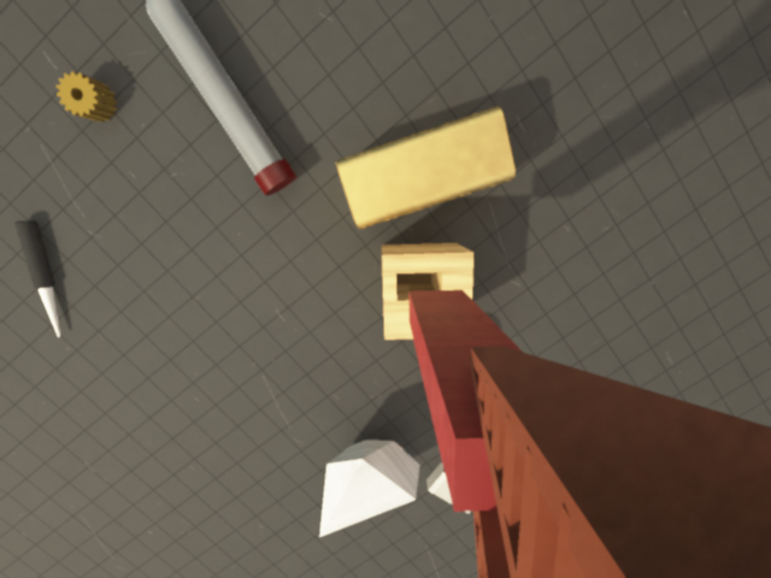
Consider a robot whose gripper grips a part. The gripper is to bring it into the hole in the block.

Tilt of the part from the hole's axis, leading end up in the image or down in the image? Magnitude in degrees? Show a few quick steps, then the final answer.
Leading end at (435, 305)
50 mm back along its center line: (458, 347)
If it were straight, that would be at (458, 348)
The difference has a component of 1.1 px up in the image
At about 2.94 px/mm, that's 1.1 / 2.94 = 0.4 mm
Its tail end leans asin(0.4 / 50) = 0° that way
Final answer: 0°
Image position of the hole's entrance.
(419, 286)
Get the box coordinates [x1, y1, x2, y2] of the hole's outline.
[396, 272, 442, 300]
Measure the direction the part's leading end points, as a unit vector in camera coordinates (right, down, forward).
[-0.01, -0.24, 0.97]
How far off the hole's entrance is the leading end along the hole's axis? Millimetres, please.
Can't tell exactly from nearly end-on: about 24 to 46 mm. A look from the side would settle it.
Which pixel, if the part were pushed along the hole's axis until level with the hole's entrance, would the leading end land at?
(425, 286)
